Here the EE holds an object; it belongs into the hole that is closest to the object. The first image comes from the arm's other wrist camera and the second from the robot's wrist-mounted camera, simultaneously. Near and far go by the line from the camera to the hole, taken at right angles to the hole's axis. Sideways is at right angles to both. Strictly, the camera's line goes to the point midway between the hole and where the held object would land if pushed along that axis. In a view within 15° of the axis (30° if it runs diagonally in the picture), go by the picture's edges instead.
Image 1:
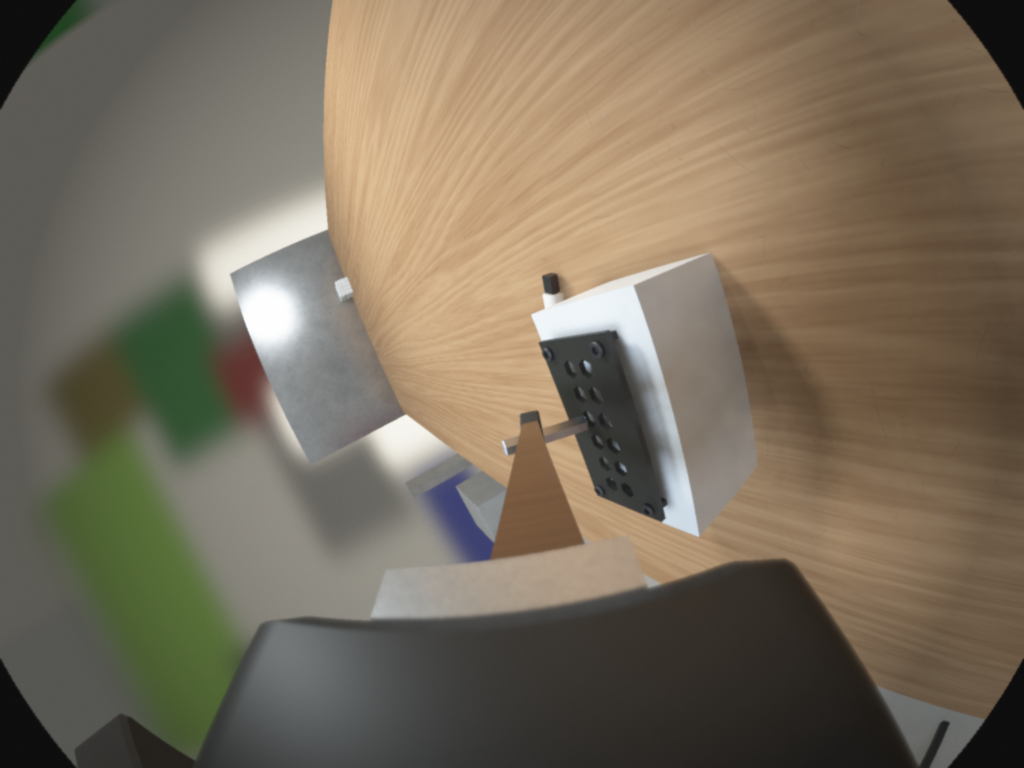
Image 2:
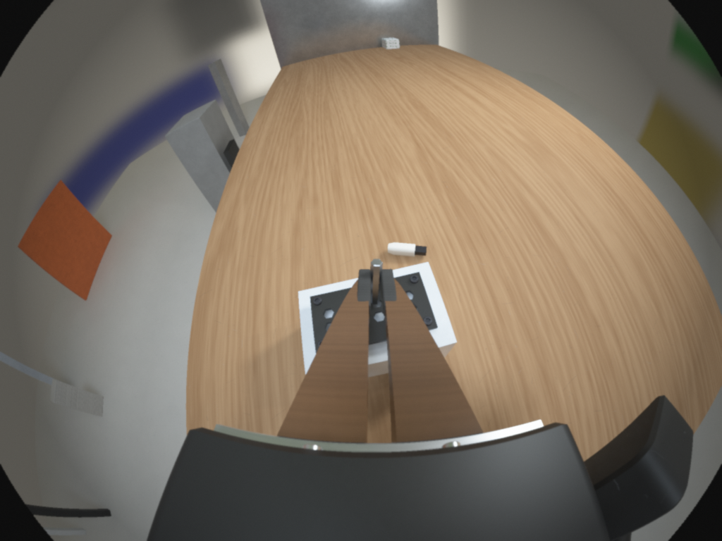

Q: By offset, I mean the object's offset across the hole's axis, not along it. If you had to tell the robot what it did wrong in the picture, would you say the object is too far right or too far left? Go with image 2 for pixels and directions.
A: I'd say it's too far left.

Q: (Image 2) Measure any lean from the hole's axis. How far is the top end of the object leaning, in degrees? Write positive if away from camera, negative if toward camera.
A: +13.2°

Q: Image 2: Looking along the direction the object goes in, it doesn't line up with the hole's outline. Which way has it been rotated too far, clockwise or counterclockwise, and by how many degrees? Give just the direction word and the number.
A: clockwise 11.0

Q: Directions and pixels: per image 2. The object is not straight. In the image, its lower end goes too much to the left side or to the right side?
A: left
